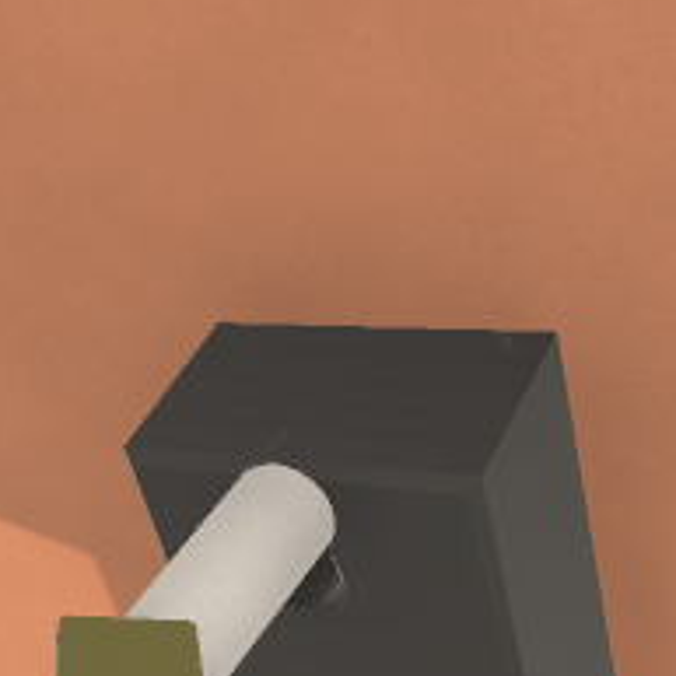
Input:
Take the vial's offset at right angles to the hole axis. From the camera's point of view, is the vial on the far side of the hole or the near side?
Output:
The near side
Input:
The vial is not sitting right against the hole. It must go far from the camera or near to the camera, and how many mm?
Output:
Far from the camera, by 11.8 mm.
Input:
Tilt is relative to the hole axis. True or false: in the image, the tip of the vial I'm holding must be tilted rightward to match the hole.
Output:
False
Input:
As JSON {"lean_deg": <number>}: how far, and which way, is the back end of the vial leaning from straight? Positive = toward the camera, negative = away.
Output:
{"lean_deg": -3}
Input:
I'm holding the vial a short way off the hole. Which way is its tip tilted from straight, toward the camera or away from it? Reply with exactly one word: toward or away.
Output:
toward
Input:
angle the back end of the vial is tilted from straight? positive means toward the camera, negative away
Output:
-3°
